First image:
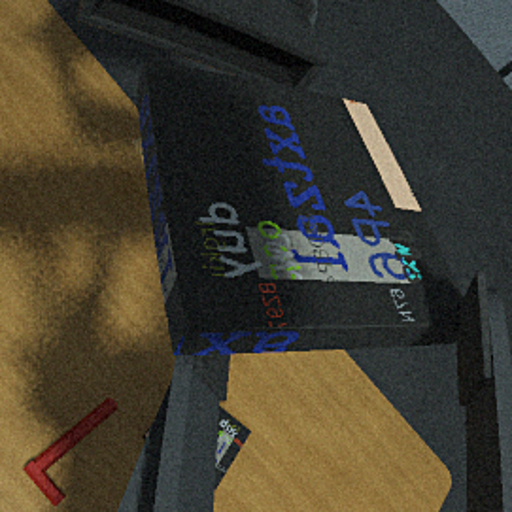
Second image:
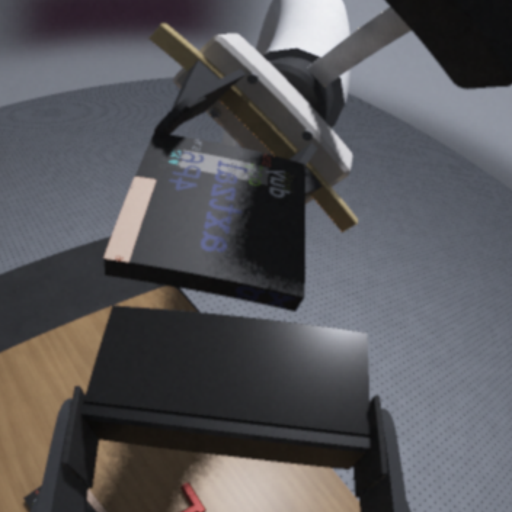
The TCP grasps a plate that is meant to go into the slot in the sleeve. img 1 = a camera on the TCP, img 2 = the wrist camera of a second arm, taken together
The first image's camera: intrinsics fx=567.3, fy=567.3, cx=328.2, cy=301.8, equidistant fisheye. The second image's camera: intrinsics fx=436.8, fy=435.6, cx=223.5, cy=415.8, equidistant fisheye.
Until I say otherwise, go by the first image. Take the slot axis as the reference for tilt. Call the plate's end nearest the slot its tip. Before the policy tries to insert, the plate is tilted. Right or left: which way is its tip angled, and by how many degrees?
Left, 2.1 degrees
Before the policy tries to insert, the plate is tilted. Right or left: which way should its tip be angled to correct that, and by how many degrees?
Right, 2.1 degrees
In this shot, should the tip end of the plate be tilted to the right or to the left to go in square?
It should be tilted to the right.
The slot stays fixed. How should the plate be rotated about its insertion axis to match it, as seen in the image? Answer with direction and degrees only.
clockwise 10.5 degrees
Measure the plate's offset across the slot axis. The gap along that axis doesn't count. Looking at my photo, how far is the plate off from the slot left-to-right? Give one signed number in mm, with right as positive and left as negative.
+7 mm
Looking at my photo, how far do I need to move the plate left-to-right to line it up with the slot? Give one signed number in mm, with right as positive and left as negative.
-7 mm
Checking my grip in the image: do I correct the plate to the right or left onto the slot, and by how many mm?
Left, 7 mm
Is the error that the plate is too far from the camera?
Yes
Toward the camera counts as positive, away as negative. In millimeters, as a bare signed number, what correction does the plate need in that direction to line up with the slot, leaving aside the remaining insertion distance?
7
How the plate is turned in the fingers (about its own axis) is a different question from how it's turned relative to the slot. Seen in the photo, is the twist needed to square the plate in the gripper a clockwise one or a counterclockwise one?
It's a counterclockwise twist.
